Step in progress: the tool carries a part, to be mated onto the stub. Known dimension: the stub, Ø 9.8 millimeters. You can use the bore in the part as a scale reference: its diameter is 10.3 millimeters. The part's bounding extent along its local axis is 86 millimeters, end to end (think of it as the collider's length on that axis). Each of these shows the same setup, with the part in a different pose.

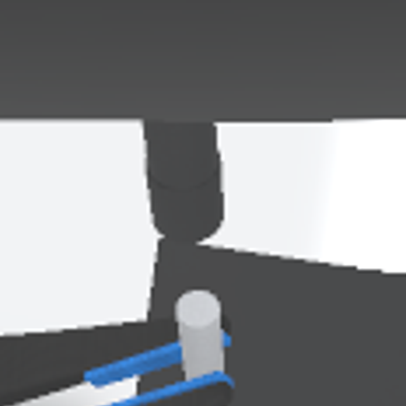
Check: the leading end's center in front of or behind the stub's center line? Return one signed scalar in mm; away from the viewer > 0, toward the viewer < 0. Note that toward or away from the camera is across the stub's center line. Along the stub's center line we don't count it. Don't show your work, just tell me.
0.0
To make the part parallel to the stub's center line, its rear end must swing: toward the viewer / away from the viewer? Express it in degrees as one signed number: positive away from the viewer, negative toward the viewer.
0
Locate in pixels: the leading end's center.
(188, 215)
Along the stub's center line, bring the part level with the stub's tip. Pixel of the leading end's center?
(197, 308)
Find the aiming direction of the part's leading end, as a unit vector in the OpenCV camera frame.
[-0.01, 0.75, 0.66]

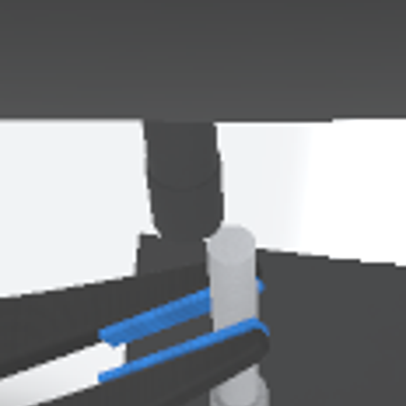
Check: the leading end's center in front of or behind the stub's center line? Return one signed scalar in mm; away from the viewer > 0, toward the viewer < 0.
+2.5
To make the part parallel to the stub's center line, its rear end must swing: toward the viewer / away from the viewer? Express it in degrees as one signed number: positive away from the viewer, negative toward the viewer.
0
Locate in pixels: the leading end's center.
(188, 215)
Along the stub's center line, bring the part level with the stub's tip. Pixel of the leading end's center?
(190, 237)
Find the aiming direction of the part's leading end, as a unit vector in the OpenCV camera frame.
[-0.01, 0.75, 0.66]

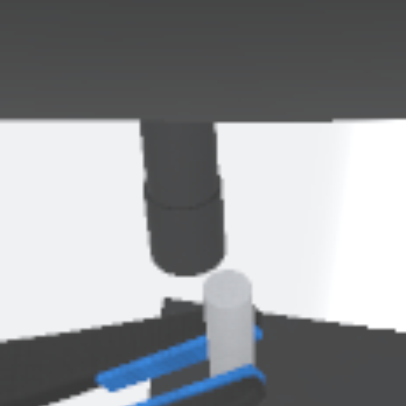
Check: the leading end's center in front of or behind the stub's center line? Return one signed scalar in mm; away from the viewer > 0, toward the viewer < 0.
-0.4
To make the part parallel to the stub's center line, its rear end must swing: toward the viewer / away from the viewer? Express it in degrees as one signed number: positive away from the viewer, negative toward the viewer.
-8
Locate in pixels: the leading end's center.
(188, 252)
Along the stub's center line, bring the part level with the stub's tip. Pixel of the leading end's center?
(192, 293)
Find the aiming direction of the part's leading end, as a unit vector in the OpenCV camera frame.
[0.00, 0.87, 0.50]

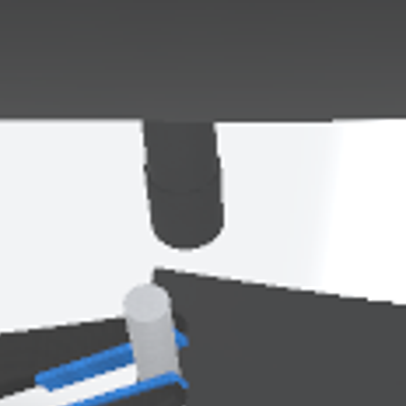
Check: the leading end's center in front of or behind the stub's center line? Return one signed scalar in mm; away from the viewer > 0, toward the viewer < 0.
+2.3
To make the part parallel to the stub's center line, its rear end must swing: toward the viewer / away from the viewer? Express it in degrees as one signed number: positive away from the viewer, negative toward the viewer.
0
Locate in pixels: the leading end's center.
(187, 222)
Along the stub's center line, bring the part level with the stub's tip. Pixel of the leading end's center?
(194, 287)
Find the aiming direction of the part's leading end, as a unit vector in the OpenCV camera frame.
[-0.01, 0.77, 0.64]

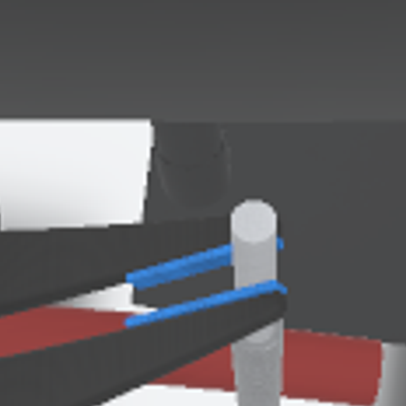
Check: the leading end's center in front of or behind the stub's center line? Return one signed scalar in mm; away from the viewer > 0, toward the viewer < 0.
+5.0
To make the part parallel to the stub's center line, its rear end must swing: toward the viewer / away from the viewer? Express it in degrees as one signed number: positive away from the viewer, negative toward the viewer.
0
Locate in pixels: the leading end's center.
(196, 178)
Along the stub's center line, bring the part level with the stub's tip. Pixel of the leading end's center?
(199, 204)
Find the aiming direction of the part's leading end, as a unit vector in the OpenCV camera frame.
[0.01, 0.61, 0.80]

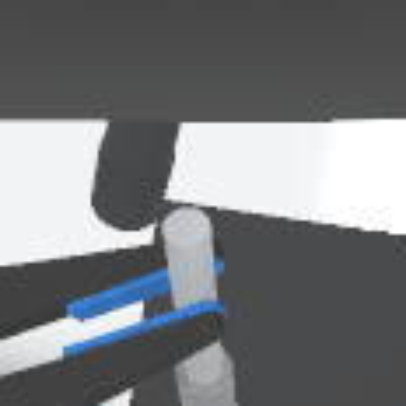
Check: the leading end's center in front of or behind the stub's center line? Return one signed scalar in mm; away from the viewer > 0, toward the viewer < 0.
+2.5
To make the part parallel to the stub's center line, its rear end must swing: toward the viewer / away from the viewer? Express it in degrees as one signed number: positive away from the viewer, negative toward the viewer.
+3
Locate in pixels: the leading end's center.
(126, 202)
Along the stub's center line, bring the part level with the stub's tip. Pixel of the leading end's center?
(130, 225)
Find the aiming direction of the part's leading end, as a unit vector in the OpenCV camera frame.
[-0.25, 0.70, 0.68]

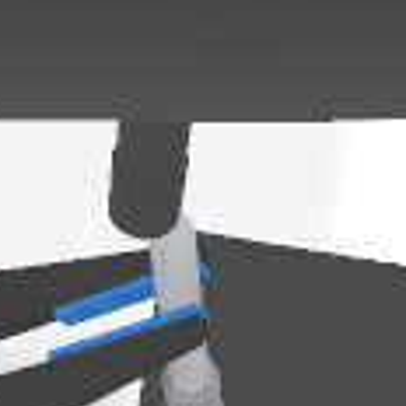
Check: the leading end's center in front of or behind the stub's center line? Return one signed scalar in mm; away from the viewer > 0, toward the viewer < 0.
-1.1
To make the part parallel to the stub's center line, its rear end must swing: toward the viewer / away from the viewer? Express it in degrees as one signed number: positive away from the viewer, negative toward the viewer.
+2
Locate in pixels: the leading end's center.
(144, 211)
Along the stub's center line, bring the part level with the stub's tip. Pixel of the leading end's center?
(148, 237)
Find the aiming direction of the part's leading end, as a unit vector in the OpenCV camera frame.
[-0.18, 0.73, 0.66]

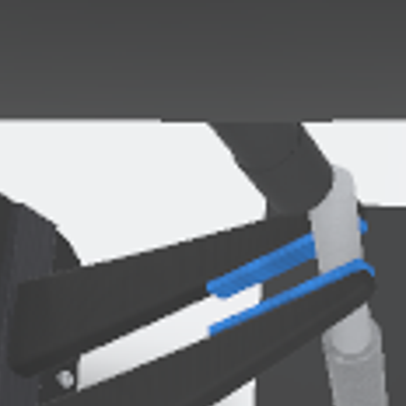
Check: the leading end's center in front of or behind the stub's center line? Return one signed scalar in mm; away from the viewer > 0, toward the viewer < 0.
-0.7
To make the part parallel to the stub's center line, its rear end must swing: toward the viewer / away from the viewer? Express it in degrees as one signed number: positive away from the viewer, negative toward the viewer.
+2
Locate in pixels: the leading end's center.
(300, 184)
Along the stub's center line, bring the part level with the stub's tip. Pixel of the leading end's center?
(302, 192)
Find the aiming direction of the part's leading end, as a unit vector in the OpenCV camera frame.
[0.40, 0.62, 0.68]
